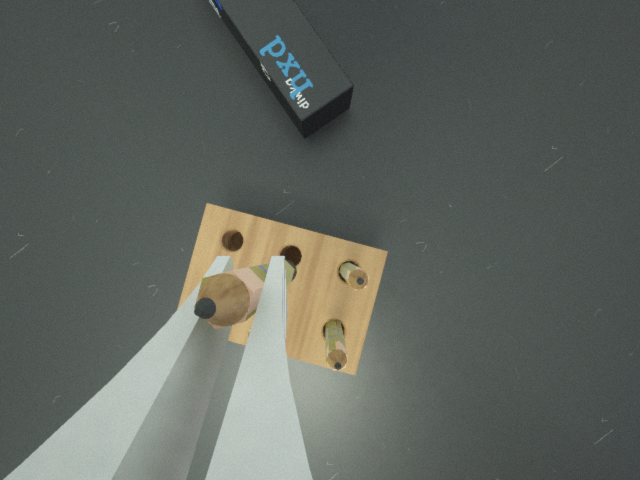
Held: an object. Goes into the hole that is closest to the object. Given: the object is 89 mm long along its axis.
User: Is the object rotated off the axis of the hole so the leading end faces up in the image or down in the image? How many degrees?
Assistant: 0.3° down
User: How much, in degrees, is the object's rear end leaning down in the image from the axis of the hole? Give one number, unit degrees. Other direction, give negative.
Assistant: -0.3
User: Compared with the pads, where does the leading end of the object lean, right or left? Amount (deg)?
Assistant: 0.2° right
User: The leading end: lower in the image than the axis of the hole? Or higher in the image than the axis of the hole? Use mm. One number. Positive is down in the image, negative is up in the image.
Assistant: +4.5
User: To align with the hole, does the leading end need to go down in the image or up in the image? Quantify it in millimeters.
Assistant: 4.5 mm up
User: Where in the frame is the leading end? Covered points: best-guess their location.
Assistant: (284, 271)
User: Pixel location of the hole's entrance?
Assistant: (290, 256)
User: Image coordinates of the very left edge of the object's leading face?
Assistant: (275, 271)
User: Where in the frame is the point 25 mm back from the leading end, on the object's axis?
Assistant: (275, 275)
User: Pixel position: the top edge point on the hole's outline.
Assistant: (290, 245)
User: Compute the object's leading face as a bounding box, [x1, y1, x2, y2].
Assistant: [275, 262, 294, 280]
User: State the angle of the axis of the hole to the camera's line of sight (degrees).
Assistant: 5.2
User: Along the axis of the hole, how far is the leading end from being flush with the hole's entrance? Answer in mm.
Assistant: Unclear from nearly end-on: roughly 39 to 59 mm. A side view would help.
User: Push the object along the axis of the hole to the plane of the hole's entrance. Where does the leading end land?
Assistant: (296, 265)
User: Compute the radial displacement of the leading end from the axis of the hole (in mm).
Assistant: 5.4
